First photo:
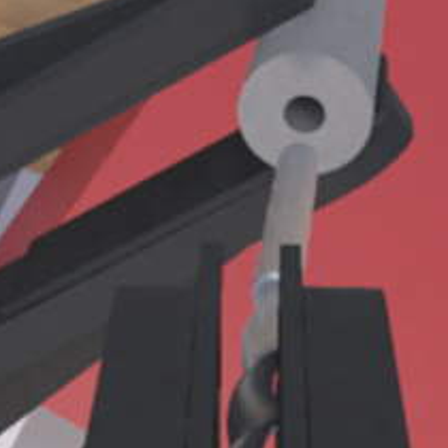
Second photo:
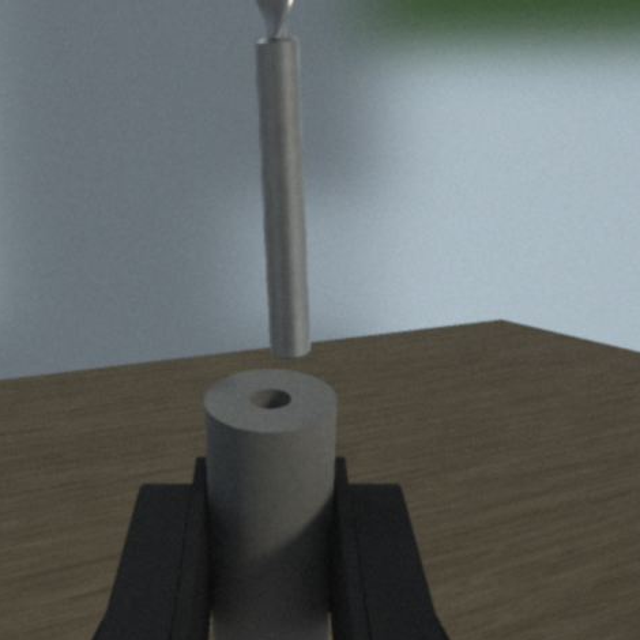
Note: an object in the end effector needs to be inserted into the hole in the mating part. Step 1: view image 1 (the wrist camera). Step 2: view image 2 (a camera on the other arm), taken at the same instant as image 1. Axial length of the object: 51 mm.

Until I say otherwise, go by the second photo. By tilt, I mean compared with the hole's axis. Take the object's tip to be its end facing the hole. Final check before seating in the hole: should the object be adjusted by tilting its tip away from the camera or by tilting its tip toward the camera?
It should be adjusted by tilting its tip 4° away from the camera.
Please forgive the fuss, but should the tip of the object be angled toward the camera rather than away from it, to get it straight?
No
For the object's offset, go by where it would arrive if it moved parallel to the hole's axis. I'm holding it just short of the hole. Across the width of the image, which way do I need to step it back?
To the left.
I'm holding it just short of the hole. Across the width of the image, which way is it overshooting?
To the right.
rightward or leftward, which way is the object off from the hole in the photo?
rightward
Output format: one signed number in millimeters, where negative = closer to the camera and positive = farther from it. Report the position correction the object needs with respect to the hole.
1
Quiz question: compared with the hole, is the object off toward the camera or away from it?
Toward it
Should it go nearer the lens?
No
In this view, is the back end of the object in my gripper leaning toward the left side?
Yes
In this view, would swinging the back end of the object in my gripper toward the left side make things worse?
Yes
